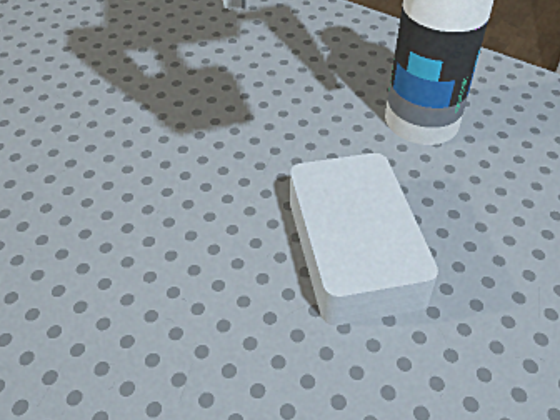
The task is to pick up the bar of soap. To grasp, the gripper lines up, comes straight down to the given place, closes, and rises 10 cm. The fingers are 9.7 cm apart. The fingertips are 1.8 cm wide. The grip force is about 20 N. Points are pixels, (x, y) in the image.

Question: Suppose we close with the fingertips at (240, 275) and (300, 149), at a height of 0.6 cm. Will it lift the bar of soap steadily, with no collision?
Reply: No
